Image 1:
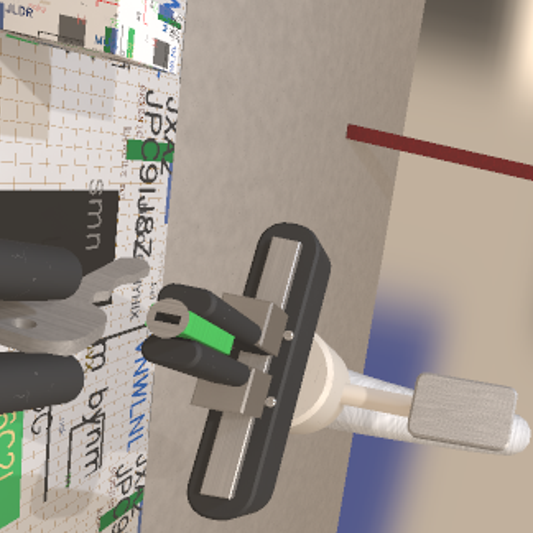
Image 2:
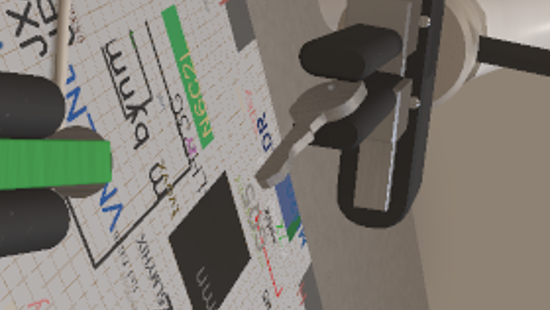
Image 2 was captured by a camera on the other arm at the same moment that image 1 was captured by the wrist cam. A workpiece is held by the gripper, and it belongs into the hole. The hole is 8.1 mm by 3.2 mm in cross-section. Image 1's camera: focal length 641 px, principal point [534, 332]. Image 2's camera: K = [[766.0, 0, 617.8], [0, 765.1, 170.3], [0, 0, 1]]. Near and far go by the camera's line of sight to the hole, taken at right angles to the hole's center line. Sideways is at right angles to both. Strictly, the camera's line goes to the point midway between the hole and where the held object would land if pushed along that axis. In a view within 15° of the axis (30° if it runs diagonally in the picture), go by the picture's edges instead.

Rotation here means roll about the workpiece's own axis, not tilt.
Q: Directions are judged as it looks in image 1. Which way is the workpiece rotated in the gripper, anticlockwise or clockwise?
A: clockwise
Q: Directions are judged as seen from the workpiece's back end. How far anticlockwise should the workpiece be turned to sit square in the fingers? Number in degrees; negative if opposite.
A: +22.3
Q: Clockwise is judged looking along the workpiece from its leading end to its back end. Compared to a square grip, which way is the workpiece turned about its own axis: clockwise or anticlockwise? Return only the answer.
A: anticlockwise
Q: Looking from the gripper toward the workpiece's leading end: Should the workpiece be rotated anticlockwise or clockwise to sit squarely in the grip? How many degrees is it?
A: 22.3° anticlockwise
